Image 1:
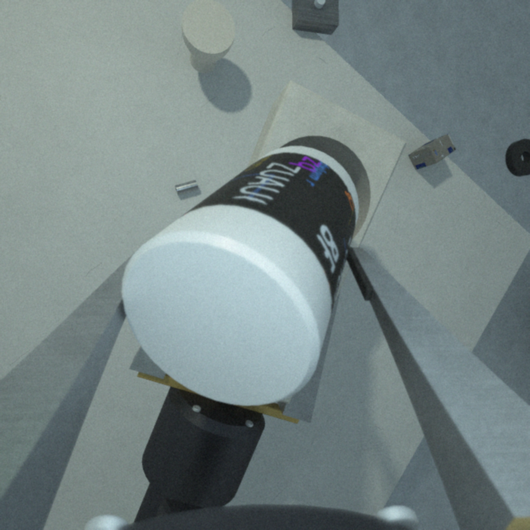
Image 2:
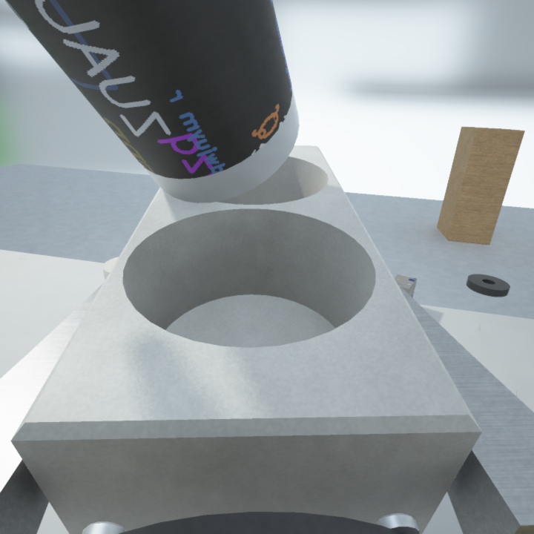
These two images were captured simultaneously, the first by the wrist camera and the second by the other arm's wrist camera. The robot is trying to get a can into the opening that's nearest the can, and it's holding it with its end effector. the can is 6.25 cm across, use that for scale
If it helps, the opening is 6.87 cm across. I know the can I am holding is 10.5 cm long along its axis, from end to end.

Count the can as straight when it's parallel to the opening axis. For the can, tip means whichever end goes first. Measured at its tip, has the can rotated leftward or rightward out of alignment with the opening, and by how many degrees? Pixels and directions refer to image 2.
Rightward, 18°

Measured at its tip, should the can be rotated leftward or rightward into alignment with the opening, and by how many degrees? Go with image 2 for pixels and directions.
Leftward, 18°

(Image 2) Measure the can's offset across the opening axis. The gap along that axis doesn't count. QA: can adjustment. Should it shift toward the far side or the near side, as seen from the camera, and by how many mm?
Far side, 9 mm

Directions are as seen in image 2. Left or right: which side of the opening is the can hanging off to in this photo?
left

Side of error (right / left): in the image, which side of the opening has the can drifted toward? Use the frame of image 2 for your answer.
Left

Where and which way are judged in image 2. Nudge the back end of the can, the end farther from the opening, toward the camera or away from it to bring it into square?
Away from it

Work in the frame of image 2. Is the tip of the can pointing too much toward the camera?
No
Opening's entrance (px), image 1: [314, 198]
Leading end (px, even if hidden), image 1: [298, 206]
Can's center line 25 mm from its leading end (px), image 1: [285, 225]
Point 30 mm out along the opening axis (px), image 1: [332, 198]
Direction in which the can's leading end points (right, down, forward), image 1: [0.32, -0.48, 0.82]
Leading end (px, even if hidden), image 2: [223, 141]
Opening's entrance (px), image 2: [251, 174]
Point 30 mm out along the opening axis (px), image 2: [251, 101]
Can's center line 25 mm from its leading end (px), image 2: [196, 87]
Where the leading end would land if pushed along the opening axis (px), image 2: [225, 181]
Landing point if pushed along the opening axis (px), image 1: [290, 205]
